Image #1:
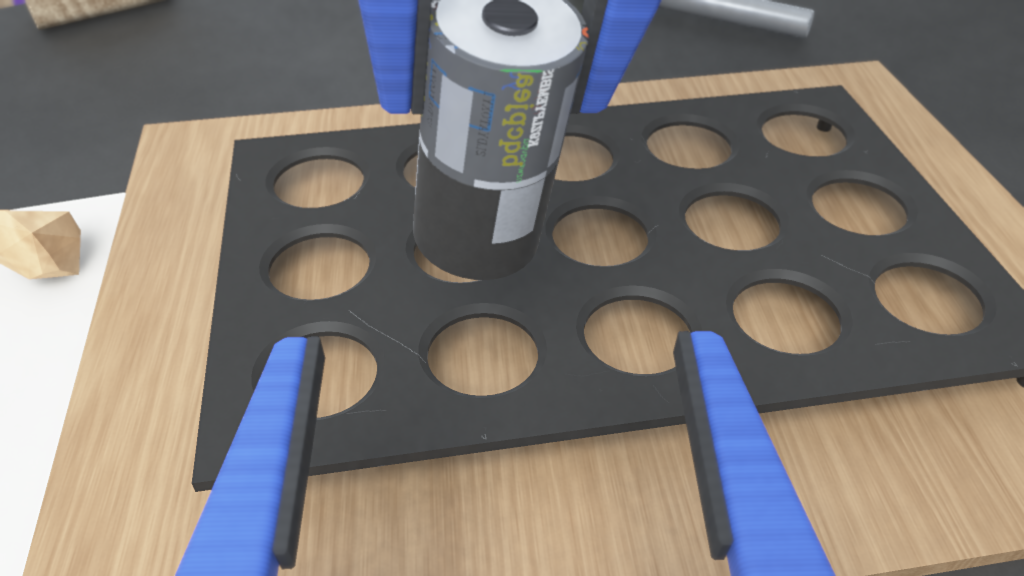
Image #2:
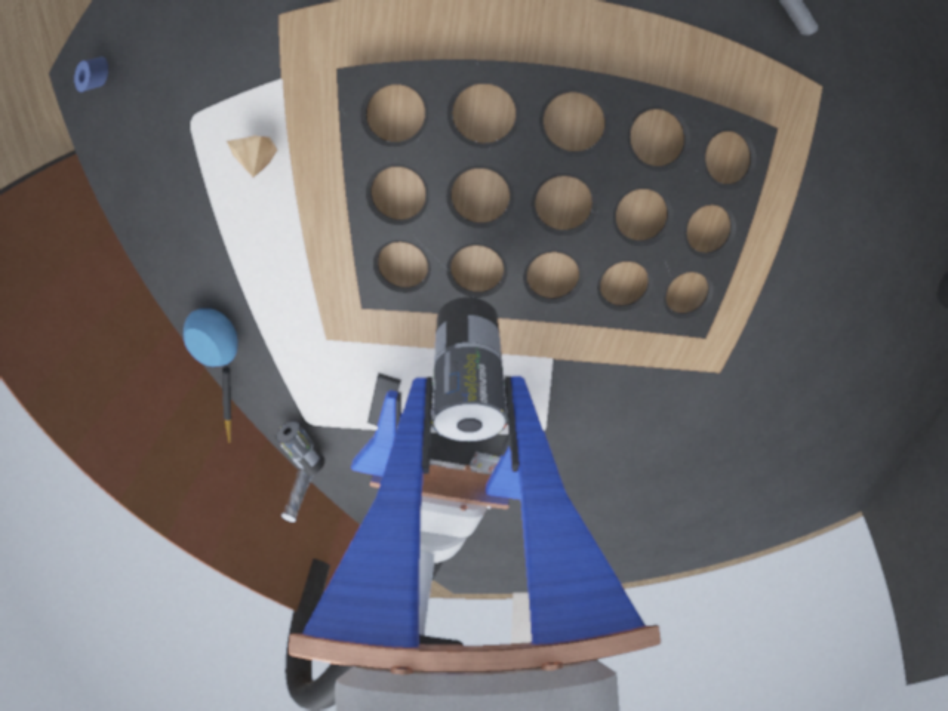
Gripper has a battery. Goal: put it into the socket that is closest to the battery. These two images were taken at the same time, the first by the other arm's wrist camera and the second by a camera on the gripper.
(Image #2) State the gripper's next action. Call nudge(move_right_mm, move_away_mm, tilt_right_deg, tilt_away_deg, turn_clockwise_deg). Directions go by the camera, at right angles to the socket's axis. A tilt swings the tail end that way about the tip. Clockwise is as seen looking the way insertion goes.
nudge(0.5, -3.1, -8, -8, 0)
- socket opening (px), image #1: [482, 347]
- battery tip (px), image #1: [476, 232]
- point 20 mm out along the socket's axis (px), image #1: [480, 286]
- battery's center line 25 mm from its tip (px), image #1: [490, 139]
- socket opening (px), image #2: [476, 271]
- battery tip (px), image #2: [467, 320]
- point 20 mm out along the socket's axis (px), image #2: [473, 291]
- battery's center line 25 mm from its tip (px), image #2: [468, 366]
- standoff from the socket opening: 38.2 mm
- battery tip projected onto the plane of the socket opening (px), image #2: [474, 276]
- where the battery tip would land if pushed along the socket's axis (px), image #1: [480, 357]
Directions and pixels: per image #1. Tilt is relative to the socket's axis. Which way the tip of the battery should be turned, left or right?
It should be turned to the right.
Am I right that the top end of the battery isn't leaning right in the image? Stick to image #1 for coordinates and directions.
No
